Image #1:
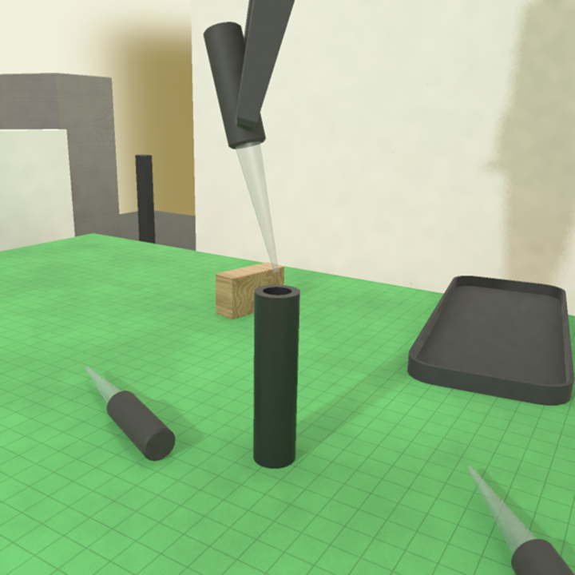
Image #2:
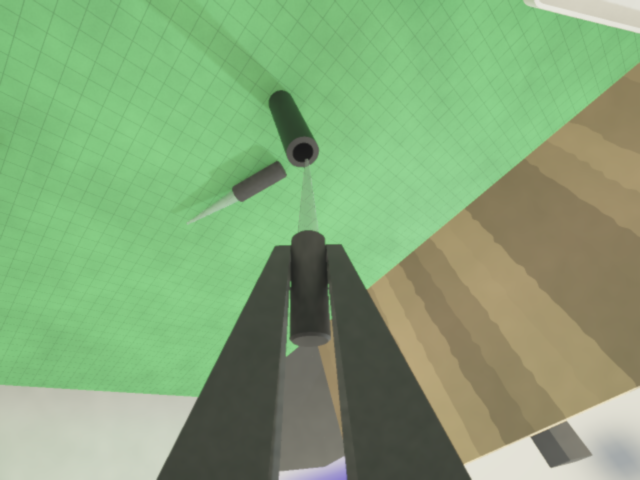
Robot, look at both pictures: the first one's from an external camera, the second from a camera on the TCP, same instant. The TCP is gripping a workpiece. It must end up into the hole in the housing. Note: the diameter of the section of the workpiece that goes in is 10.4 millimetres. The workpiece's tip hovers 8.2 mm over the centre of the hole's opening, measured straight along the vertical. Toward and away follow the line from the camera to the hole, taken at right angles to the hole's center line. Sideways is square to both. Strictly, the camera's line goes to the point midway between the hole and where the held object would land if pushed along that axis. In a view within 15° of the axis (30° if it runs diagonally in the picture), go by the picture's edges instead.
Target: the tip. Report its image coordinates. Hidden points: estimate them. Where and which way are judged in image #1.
(276, 272)

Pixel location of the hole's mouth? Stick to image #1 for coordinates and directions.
(277, 290)

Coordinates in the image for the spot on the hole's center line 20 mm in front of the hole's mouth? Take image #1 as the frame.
(278, 243)

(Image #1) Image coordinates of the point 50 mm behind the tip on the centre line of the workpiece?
(249, 150)

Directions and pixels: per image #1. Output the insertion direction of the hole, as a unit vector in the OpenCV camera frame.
[-0.02, 0.96, 0.27]

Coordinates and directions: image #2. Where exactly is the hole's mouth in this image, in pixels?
(302, 152)

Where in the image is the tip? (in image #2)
(306, 160)

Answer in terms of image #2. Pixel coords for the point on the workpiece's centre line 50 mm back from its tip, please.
(308, 234)

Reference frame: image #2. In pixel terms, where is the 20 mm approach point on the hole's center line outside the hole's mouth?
(311, 170)

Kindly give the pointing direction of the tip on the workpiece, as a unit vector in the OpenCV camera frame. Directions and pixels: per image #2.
[-0.03, -0.81, 0.58]

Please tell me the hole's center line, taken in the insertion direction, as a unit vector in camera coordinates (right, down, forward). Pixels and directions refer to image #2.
[-0.24, -0.66, 0.71]

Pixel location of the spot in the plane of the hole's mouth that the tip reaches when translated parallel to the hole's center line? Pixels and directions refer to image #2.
(303, 153)

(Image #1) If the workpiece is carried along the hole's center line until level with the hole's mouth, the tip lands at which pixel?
(276, 291)

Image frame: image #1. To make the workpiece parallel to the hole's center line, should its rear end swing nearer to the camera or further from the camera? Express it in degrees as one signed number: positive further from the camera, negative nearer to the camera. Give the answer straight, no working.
-10.0

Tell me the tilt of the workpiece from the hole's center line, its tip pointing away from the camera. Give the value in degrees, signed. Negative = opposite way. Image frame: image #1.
-10.0

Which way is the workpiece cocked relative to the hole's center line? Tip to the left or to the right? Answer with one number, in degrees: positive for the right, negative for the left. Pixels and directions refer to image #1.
13.6

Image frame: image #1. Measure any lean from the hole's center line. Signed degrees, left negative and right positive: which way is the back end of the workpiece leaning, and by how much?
-13.6°

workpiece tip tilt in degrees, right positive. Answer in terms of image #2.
15.2
